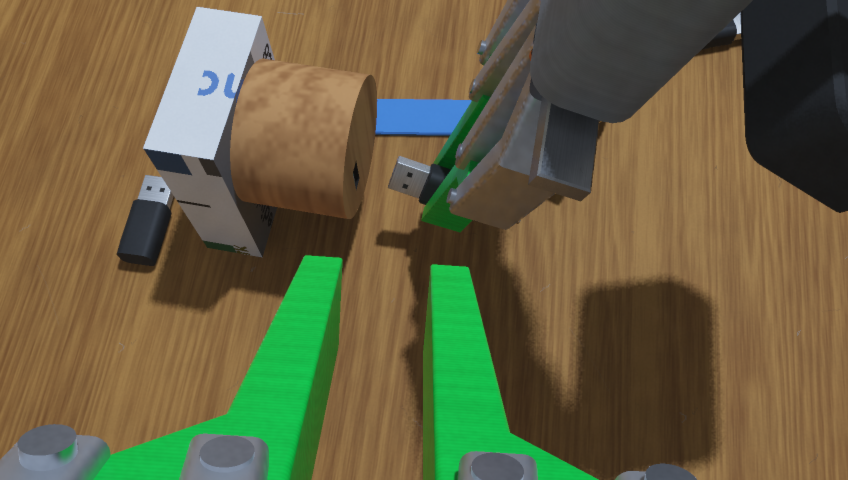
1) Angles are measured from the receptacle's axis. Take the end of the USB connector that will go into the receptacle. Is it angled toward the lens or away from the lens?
Toward the lens
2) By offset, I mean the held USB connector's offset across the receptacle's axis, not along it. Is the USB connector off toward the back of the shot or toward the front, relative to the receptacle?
Toward the back
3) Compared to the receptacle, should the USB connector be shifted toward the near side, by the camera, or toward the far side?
Toward the near side, 13.0 mm.
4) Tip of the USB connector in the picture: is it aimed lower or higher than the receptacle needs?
higher
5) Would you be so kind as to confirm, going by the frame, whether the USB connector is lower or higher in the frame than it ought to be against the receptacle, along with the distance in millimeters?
Higher, 3.3 mm
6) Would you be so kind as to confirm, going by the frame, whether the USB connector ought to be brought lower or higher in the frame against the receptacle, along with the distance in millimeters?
Lower, 3.3 mm
